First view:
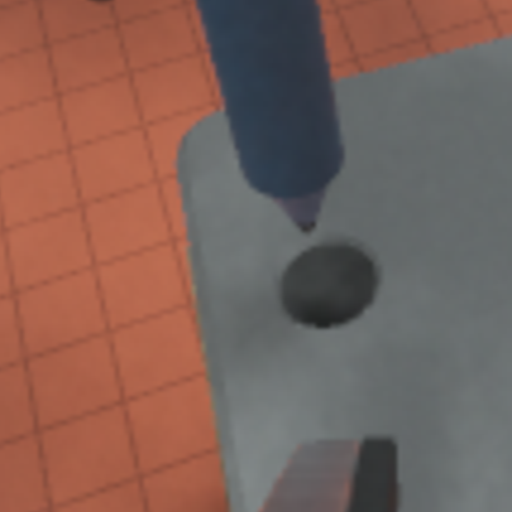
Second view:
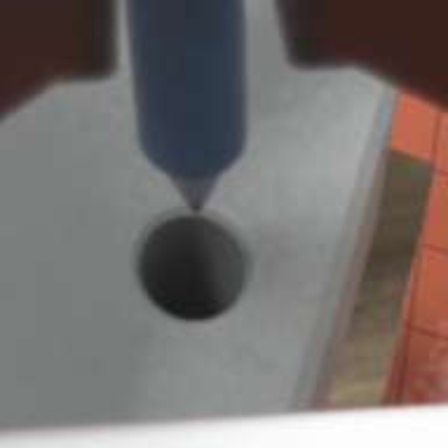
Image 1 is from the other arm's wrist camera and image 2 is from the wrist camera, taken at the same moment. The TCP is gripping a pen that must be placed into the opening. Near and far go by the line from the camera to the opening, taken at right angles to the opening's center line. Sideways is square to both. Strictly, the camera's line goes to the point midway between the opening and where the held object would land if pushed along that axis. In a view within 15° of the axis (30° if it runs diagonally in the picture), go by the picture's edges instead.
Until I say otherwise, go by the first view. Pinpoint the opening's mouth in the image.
[327, 281]
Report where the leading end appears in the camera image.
[308, 230]
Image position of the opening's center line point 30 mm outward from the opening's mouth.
[269, 99]
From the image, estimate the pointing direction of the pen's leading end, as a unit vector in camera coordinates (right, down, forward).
[-0.01, 0.62, 0.79]
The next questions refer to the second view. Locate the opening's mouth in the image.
[192, 262]
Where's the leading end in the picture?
[196, 208]
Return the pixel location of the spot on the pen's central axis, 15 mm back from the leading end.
[190, 105]
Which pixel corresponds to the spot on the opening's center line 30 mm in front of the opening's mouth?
[198, 66]
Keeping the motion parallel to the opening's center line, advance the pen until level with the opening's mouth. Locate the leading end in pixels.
[194, 264]
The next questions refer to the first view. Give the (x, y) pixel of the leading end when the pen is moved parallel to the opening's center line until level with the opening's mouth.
[324, 281]
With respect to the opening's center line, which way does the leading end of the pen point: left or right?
Left
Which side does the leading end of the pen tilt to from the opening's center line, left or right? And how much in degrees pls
3.1° left
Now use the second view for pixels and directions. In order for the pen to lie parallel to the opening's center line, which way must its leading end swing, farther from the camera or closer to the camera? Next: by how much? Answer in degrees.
0.8° farther
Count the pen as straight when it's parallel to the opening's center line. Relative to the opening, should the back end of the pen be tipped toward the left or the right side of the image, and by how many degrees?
Toward the right side, 3.0 degrees
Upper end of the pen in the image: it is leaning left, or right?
left
